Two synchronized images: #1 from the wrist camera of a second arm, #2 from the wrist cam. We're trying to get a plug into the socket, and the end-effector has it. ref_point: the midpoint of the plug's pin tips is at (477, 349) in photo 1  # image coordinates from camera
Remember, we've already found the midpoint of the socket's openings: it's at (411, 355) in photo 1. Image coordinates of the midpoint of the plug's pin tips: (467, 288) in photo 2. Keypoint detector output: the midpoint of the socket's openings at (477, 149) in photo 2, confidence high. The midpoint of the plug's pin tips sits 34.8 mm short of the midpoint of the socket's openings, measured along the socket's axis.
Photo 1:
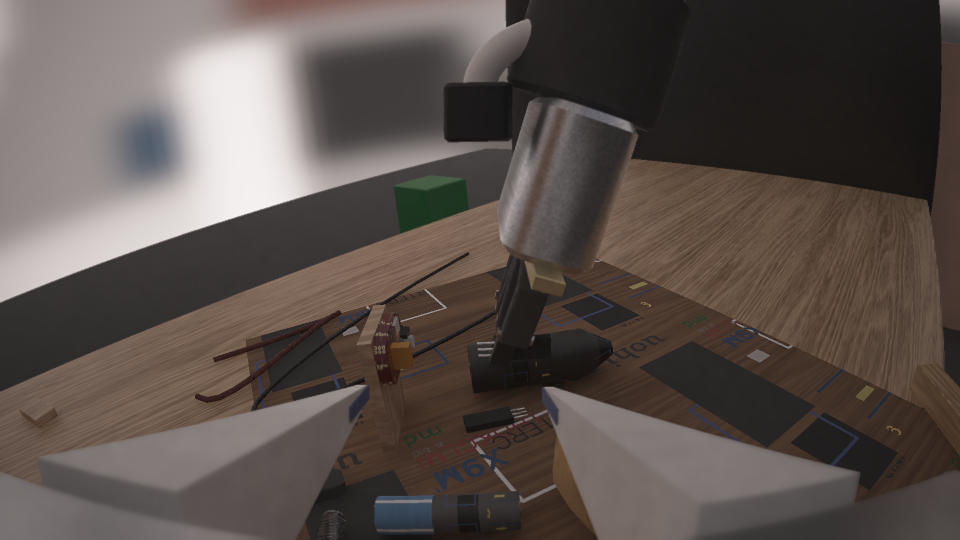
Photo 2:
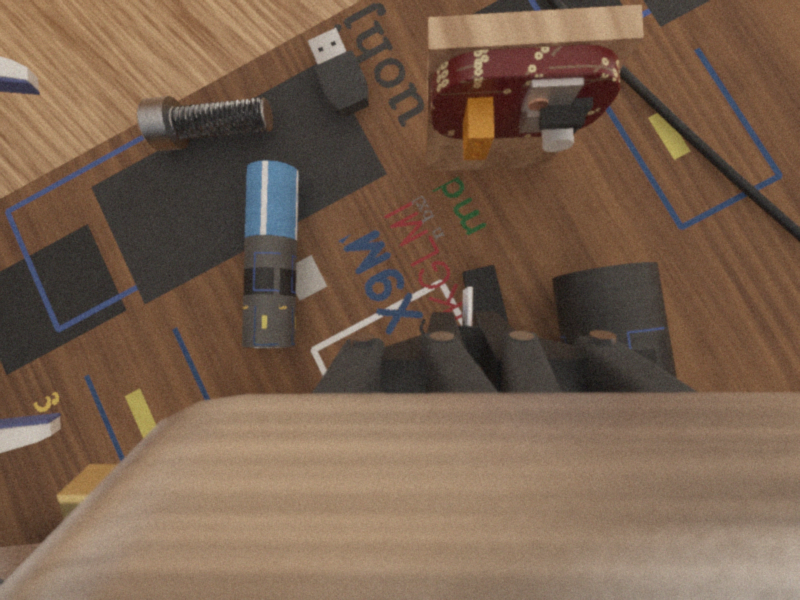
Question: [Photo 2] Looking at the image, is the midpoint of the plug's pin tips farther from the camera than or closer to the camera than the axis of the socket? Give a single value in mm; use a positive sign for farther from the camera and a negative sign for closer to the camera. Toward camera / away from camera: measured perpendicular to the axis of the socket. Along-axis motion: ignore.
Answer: -2.5

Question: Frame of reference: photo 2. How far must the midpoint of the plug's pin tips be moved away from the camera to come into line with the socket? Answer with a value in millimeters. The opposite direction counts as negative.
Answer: +2.5

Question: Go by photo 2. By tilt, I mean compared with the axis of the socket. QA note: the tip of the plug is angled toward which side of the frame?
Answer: Right

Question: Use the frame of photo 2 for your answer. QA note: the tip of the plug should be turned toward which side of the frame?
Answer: Left
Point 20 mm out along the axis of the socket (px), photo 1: (449, 352)
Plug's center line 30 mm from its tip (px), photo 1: (537, 346)
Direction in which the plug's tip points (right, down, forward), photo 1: [-1.00, 0.06, 0.07]
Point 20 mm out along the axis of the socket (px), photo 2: (479, 229)
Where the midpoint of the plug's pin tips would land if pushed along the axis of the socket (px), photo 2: (464, 146)
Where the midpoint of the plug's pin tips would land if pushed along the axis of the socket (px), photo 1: (409, 355)
